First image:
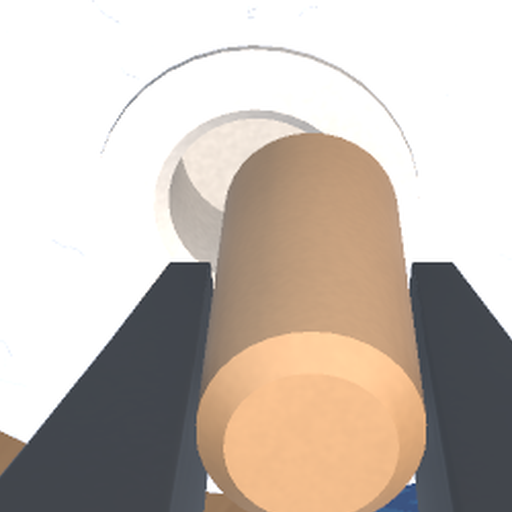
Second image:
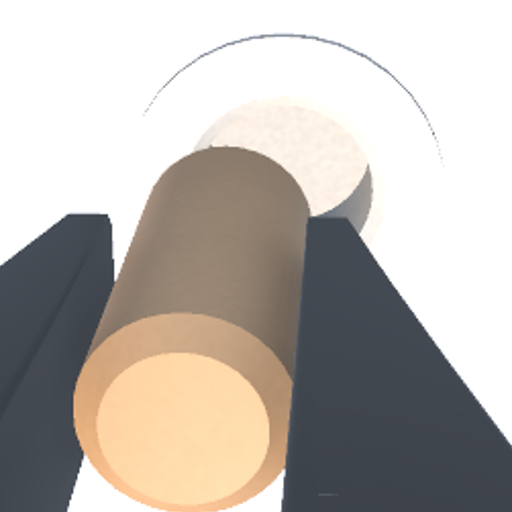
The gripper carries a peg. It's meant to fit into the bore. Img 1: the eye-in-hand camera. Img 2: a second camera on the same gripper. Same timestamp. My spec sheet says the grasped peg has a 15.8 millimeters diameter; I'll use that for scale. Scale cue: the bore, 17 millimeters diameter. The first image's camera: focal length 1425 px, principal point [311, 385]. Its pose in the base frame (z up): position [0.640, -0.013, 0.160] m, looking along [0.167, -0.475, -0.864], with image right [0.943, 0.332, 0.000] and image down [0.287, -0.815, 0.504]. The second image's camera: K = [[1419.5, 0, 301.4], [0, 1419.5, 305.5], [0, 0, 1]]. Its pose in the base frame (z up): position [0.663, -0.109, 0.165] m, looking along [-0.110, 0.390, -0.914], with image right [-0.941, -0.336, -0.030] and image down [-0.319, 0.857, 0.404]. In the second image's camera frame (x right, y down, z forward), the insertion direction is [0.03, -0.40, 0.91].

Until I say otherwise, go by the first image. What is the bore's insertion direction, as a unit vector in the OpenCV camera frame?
[0.00, -0.50, 0.86]
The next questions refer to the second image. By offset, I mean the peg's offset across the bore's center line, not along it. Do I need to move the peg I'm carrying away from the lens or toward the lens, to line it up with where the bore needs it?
I need to move it toward the lens.
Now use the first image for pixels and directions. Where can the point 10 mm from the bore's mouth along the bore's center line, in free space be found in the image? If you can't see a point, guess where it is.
[253, 254]
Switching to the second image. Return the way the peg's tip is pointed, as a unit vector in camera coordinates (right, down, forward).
[0.03, -0.40, 0.91]
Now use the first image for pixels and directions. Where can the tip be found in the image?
[311, 206]
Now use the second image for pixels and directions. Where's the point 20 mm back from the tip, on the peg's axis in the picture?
[210, 305]
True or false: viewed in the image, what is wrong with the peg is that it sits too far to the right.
False
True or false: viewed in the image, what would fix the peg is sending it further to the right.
True
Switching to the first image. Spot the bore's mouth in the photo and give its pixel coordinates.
[257, 209]
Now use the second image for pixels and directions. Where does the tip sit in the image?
[229, 220]
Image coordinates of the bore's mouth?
[284, 195]
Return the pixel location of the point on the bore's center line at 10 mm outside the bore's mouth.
[280, 232]
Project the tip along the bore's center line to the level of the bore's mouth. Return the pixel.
[232, 209]
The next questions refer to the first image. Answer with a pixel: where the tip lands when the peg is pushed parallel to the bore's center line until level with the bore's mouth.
[311, 194]
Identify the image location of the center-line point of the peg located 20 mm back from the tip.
[311, 305]
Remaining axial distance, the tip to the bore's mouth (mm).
3.0 mm
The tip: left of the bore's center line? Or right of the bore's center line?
right
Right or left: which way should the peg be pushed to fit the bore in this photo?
It should be pushed to the left.
